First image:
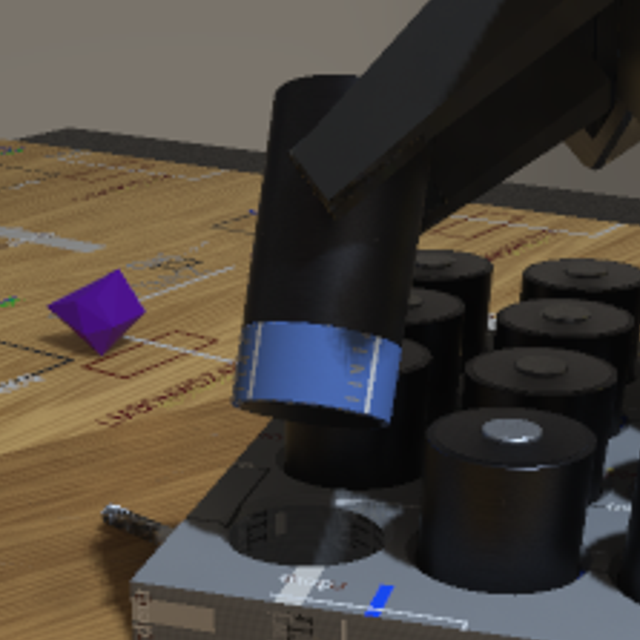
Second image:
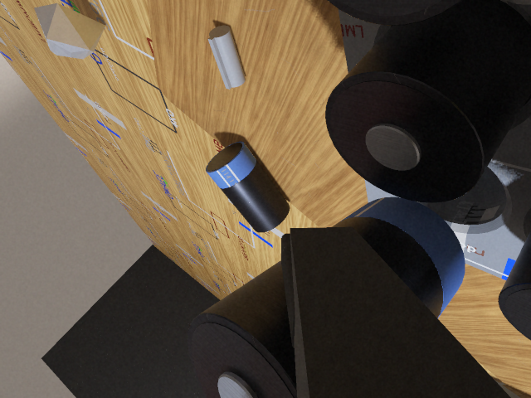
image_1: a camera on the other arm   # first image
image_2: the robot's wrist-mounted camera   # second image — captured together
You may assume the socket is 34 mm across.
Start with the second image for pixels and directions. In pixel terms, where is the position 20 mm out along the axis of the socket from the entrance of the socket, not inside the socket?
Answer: [409, 239]

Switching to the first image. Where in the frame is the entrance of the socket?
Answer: [306, 528]

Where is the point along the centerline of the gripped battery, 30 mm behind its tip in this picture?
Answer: [332, 265]

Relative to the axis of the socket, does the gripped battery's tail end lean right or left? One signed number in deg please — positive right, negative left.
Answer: 7

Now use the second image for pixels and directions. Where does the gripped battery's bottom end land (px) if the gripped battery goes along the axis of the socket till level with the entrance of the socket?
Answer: [441, 190]

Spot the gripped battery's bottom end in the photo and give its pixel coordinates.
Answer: [401, 252]

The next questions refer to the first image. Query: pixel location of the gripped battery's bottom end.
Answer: [309, 415]

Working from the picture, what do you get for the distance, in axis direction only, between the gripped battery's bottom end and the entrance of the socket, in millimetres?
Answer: 24.9 mm

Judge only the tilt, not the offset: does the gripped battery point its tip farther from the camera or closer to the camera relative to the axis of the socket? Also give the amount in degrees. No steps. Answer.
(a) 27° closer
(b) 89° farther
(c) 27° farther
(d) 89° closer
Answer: a

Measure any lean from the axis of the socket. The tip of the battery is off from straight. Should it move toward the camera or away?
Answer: away

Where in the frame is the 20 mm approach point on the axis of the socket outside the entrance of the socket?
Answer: [308, 439]

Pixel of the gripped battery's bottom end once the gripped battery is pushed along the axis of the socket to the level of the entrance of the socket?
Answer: [307, 527]

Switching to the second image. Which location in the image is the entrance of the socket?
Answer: [441, 191]

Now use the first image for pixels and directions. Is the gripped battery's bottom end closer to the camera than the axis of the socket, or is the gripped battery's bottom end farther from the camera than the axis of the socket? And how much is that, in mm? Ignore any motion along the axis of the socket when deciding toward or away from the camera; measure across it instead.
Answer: farther, 0.2 mm

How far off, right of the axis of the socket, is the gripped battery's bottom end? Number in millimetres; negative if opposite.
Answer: 0.1

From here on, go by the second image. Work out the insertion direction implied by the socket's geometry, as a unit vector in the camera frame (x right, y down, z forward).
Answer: [0.62, -0.70, 0.36]

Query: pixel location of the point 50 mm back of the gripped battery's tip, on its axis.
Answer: [285, 361]
